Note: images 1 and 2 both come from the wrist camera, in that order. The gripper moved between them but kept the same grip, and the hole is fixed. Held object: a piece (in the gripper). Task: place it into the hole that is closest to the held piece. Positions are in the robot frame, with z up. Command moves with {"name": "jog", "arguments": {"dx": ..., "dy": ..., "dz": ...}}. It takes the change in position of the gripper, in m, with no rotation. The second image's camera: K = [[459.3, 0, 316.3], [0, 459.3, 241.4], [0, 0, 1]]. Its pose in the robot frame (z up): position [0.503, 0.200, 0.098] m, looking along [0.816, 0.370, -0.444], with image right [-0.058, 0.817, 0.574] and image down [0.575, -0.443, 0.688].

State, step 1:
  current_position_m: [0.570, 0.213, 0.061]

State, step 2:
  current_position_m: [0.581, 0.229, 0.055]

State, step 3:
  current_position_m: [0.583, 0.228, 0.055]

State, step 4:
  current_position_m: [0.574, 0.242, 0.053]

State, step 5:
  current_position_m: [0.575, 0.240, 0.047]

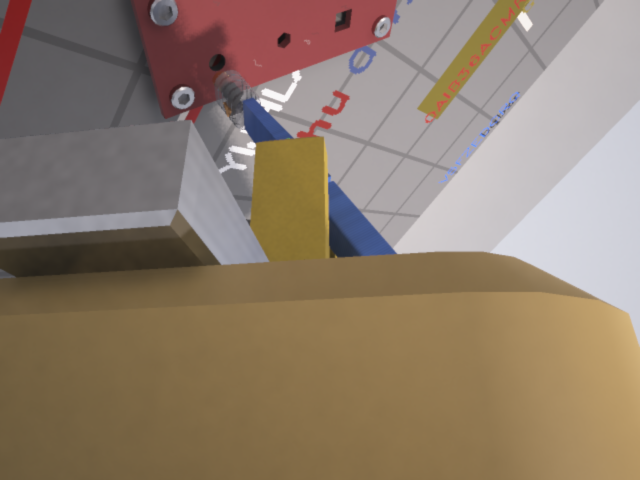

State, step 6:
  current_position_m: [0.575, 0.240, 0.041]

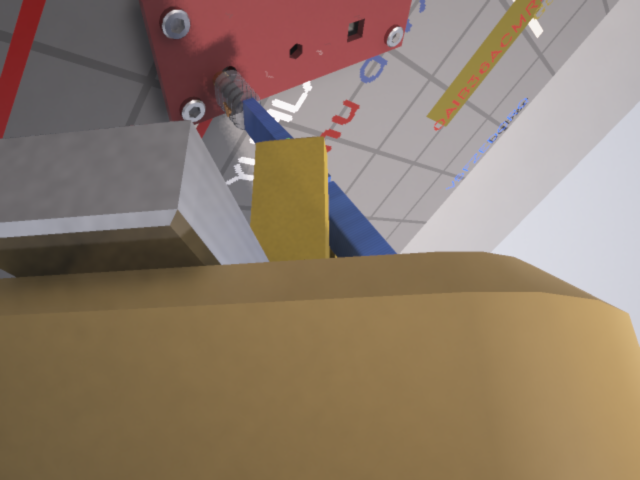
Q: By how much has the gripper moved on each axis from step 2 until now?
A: [-0.006, 0.011, -0.014]
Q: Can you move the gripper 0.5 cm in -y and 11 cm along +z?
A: {"name": "jog", "arguments": {"dx": 0.000, "dy": -0.005, "dz": 0.110}}
